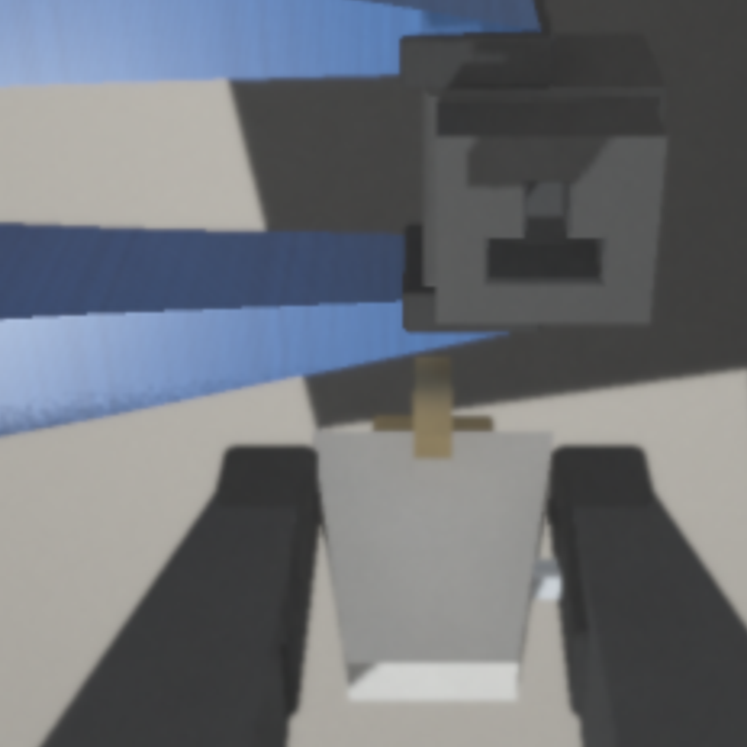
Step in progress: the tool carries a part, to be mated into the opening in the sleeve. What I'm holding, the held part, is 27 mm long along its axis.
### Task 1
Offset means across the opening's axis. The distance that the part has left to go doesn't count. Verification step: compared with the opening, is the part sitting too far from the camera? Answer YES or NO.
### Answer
YES

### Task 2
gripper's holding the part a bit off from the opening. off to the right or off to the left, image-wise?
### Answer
to the left

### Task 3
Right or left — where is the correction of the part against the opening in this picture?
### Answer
Right
